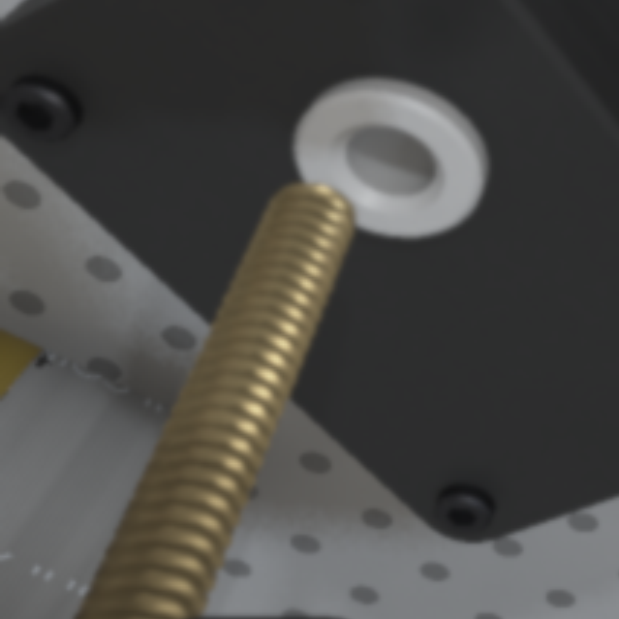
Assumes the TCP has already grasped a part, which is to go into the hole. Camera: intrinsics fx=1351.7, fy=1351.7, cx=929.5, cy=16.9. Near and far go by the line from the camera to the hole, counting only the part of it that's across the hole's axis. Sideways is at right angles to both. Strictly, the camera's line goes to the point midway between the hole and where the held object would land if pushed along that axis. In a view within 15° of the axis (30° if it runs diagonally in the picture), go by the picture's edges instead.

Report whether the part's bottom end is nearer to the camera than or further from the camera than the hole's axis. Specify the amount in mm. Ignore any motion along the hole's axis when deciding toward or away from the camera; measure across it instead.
Nearer, 2.5 mm
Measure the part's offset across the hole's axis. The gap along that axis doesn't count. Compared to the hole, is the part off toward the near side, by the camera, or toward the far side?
Toward the near side, 2.5 mm.
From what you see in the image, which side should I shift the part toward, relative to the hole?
The right
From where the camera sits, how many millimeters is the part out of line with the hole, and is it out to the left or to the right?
2.4 mm, to the left
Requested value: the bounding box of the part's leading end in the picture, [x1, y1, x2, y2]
[272, 180, 357, 240]
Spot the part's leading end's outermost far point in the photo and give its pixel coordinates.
[300, 237]
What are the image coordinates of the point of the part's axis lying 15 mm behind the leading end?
[228, 410]
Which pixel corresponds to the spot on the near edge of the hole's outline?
[404, 140]
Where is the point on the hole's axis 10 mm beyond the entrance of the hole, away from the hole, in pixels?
[325, 274]
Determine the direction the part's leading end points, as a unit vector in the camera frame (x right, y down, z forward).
[-0.09, -0.55, 0.83]
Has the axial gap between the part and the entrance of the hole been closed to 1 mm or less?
No
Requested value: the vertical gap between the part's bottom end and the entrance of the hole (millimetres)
8.2 mm
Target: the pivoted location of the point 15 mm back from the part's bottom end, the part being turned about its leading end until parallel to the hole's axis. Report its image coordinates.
[193, 406]
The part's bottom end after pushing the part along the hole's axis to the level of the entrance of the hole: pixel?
[366, 128]
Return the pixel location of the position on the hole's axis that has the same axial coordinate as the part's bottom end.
[337, 254]
